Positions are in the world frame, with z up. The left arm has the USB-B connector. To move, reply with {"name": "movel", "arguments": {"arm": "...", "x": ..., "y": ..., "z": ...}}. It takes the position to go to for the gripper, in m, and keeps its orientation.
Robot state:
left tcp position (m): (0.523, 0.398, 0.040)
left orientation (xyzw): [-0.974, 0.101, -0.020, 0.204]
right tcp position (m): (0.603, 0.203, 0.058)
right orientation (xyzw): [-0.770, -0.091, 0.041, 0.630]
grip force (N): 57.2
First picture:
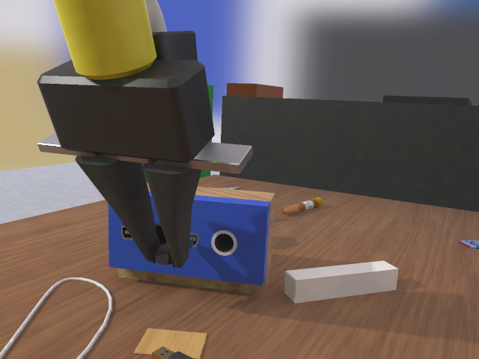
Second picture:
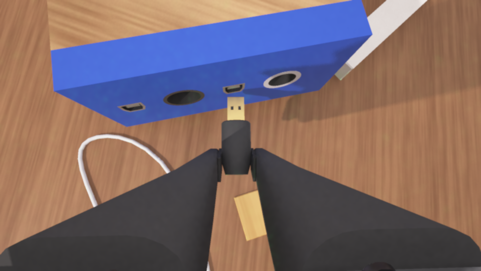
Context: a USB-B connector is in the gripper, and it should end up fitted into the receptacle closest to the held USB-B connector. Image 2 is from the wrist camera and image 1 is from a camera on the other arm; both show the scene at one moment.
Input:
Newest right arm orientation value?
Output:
[-0.770, -0.091, 0.041, 0.630]
